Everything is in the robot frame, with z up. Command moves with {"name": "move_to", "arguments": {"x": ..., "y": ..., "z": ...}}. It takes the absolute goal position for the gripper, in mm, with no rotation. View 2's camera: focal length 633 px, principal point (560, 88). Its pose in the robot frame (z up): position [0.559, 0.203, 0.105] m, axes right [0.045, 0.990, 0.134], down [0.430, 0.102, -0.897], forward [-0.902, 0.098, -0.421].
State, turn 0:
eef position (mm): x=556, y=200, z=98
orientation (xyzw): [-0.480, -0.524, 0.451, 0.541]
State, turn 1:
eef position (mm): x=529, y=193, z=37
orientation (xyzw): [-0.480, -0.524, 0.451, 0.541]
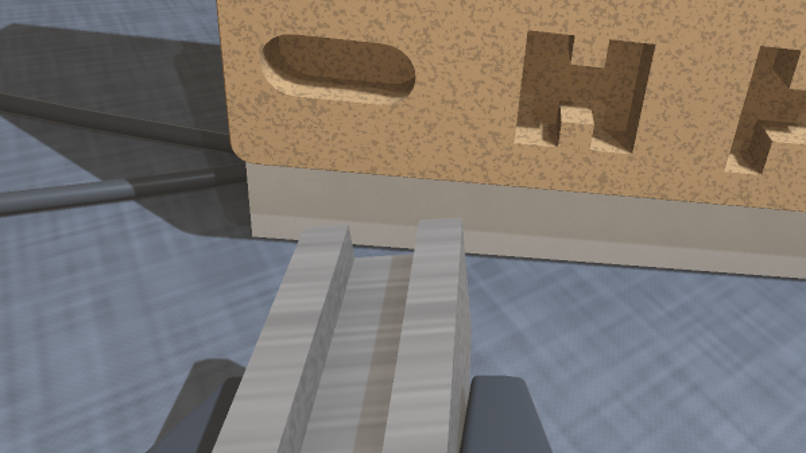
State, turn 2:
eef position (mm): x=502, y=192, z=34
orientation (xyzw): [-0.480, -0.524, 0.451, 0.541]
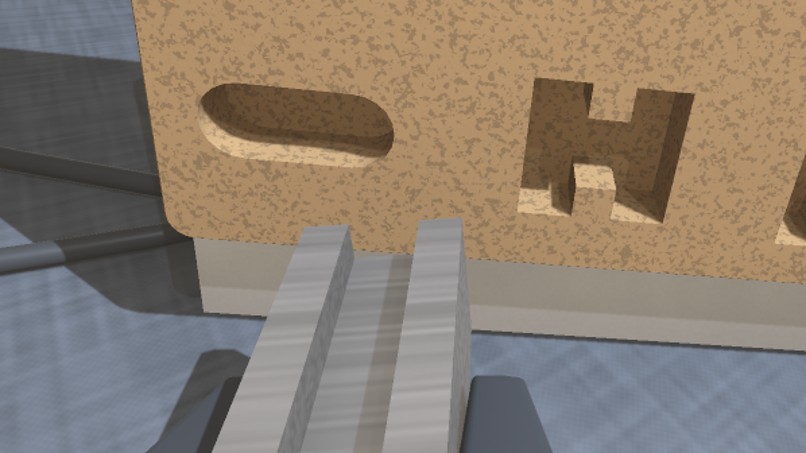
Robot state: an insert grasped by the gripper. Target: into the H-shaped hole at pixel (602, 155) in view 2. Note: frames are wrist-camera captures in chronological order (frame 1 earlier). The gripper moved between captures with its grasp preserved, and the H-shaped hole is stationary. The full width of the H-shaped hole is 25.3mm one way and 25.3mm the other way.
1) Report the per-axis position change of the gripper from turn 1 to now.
x=-27, y=-1, z=-3
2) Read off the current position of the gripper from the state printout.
x=502, y=192, z=34
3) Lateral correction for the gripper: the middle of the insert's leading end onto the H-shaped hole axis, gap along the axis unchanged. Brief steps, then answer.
Now at x=502, y=192, z=34
Move by x=0, y=31, z=17
x: 502 + 0 = 502
y: 192 + 31 = 223
z: 34 + 17 = 51
So: {"name": "move_to", "arguments": {"x": 502, "y": 223, "z": 51}}
